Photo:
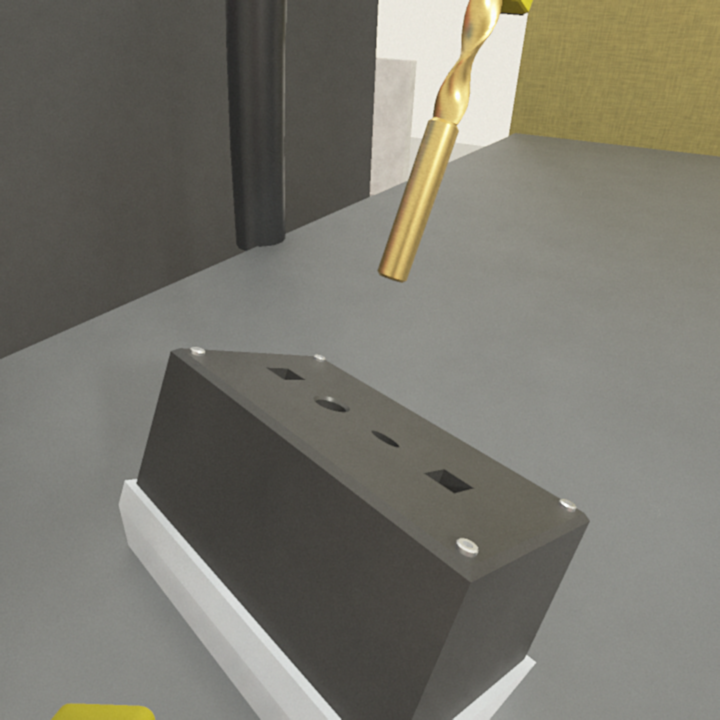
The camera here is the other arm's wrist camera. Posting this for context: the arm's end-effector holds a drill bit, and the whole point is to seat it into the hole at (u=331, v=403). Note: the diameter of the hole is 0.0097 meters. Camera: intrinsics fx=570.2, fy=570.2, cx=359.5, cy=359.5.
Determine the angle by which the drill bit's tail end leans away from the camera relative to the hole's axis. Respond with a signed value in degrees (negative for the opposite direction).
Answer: 0
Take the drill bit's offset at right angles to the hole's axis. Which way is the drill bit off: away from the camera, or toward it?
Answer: toward
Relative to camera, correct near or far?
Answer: Far
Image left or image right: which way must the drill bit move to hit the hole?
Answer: Image left
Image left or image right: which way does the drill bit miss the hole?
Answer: Image right
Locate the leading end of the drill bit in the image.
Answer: [390, 278]
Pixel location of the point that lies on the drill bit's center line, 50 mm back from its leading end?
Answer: [459, 81]
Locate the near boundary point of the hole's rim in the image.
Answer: [329, 408]
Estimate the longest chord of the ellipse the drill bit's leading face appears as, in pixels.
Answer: 25 px
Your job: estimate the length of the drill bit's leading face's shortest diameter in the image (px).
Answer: 2 px
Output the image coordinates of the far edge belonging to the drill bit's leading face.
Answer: [391, 277]
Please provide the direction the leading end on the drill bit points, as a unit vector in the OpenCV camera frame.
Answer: [-0.32, 0.92, 0.23]
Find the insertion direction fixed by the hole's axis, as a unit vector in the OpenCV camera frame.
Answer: [-0.32, 0.92, 0.23]
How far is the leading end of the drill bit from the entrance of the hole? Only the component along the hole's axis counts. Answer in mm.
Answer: 42 mm
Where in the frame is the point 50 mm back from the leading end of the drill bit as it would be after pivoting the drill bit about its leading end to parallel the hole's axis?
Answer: [459, 81]
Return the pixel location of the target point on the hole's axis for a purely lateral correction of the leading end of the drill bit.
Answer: [376, 270]
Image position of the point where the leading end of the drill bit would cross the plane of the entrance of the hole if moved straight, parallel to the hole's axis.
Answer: [341, 421]
